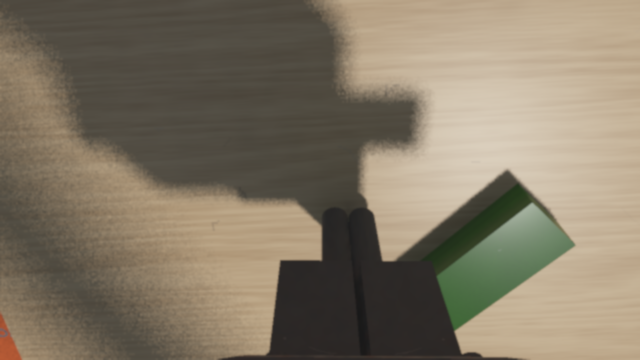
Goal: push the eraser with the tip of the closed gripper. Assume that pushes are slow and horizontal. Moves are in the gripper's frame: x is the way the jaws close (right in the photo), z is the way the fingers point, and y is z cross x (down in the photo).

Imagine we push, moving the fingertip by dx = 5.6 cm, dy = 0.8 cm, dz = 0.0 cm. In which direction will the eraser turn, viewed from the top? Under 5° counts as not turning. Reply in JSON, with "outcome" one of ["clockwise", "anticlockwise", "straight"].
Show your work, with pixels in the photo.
The push goes from (347, 224) to (509, 244).
In the photo, it goes mostly right.
The center of mass is at (475, 266).
The push's line passes above the center of mass.
Pushing right, above the center of mass, turns it clockwise.
Answer: {"outcome": "clockwise"}
